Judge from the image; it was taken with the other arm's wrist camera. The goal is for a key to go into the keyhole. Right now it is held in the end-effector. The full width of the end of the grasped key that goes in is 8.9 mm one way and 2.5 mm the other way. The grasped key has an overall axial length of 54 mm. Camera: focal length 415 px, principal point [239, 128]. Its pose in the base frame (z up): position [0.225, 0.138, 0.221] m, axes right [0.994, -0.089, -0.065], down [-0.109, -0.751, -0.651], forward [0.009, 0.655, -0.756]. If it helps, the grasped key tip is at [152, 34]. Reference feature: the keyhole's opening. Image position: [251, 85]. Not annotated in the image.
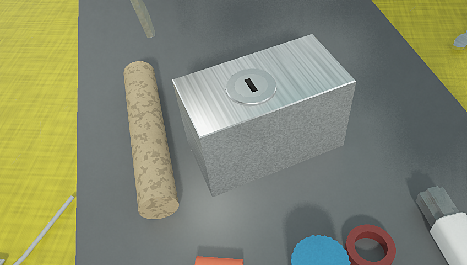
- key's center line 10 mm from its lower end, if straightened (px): [146, 13]
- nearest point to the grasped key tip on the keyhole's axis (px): [248, 37]
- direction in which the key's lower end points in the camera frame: [0.13, 0.51, 0.85]

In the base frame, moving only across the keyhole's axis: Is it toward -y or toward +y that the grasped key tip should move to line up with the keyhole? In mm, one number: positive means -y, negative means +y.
+8.6

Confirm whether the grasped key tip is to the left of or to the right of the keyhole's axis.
left
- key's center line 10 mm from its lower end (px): [144, 16]

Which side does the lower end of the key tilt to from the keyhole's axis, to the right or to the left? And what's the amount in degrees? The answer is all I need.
right, 6 deg

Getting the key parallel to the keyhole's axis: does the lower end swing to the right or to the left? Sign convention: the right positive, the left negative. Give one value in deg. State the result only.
-6

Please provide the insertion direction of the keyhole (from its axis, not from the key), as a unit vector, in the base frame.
[0.00, 0.00, -1.00]

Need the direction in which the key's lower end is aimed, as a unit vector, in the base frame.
[0.09, 0.16, -0.98]

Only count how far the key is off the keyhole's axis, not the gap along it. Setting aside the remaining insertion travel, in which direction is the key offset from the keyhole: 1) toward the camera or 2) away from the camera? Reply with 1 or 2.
2

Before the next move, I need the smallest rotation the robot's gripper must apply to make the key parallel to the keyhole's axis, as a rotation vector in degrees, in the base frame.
[-9, 5, 0]
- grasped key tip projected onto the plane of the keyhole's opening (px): [165, 81]

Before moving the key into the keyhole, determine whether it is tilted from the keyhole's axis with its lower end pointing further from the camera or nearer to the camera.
further

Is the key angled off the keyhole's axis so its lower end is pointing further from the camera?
yes
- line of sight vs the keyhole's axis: 47 deg

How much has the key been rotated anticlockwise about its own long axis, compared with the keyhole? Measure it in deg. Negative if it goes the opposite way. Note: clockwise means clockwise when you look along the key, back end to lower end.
-15

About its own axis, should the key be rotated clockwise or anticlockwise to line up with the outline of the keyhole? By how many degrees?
anticlockwise, 15 deg
